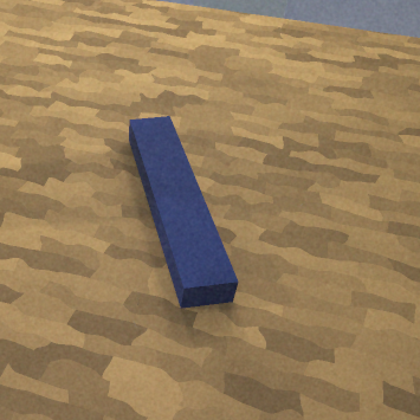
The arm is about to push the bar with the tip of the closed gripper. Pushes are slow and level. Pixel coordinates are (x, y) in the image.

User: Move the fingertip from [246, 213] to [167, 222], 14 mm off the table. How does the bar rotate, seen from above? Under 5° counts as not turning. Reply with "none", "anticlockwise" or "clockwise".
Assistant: clockwise

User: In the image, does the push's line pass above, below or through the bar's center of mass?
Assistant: Below it

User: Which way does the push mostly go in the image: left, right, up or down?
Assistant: left
